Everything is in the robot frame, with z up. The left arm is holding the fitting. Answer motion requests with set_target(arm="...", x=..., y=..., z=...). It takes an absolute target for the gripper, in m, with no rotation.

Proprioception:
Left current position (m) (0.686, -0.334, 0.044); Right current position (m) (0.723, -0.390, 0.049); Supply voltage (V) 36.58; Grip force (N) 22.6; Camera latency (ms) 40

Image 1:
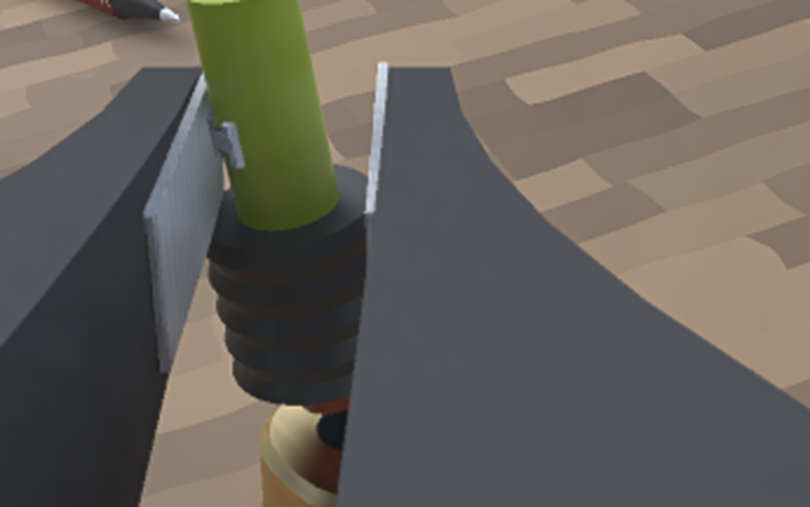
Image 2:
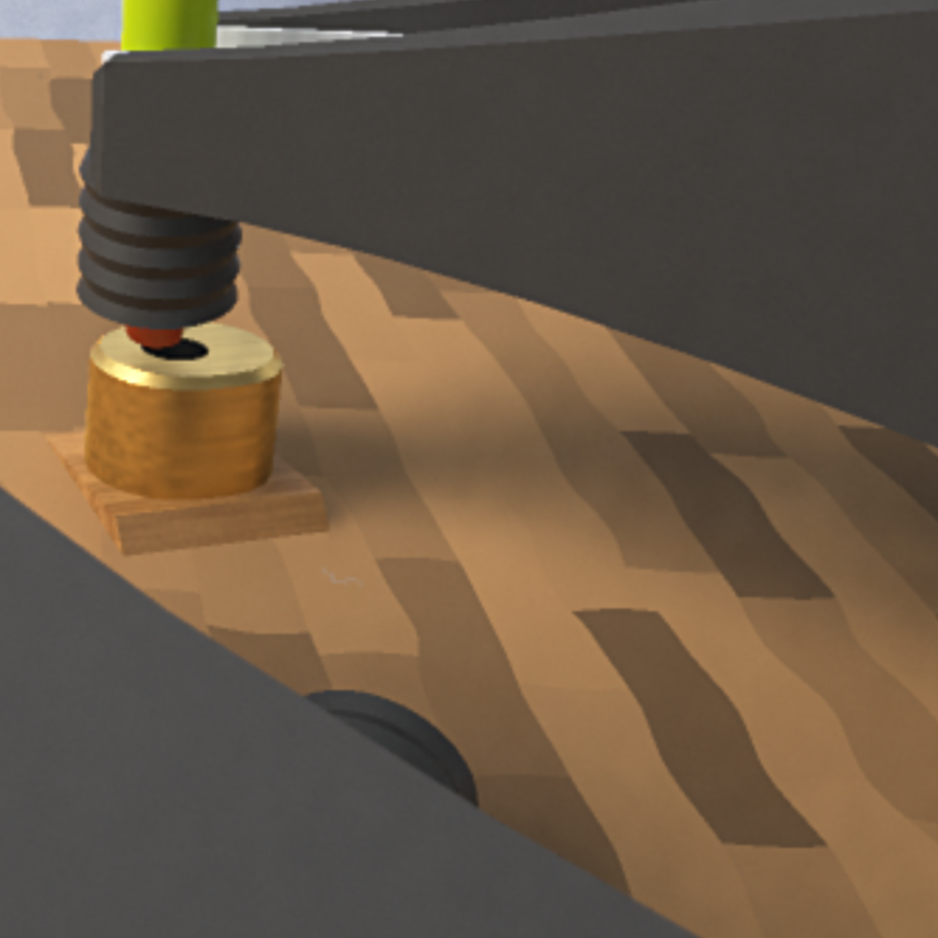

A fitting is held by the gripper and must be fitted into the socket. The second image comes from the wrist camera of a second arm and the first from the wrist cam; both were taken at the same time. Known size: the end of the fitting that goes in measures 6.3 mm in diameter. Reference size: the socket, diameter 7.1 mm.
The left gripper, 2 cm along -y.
set_target(arm="left", x=0.686, y=-0.354, z=0.044)
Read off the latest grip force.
22.6 N
